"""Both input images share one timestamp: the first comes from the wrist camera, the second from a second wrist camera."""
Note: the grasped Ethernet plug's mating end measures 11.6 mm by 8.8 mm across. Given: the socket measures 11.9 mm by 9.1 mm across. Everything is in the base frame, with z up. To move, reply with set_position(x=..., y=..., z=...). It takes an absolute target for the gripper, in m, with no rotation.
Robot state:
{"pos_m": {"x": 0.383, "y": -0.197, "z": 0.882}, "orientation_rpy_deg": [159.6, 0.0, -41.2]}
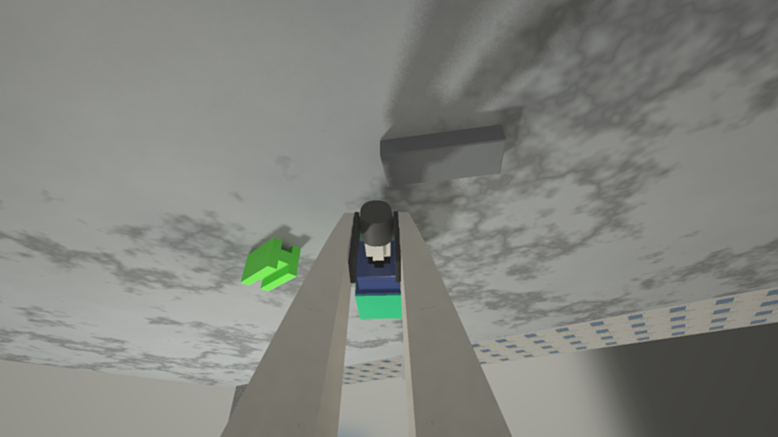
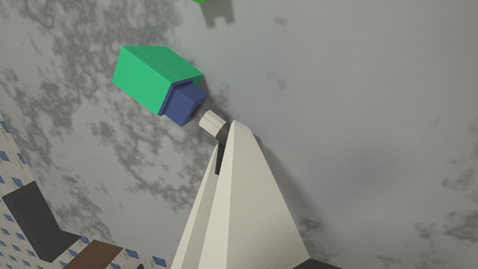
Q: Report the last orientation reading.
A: [159.6, 0.0, -41.2]

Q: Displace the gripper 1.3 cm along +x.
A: set_position(x=0.396, y=-0.197, z=0.882)
